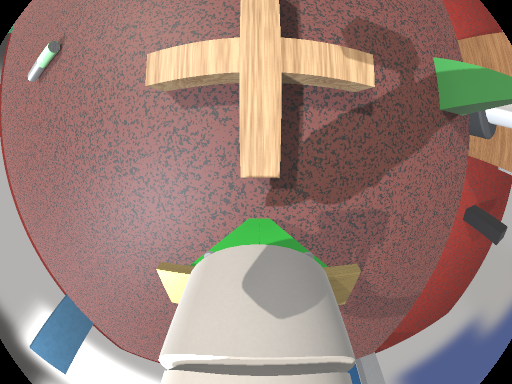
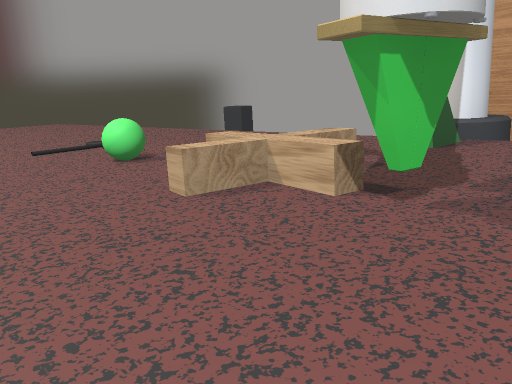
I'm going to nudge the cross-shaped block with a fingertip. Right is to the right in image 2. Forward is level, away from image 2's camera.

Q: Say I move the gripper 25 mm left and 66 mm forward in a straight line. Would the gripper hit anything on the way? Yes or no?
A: Yes
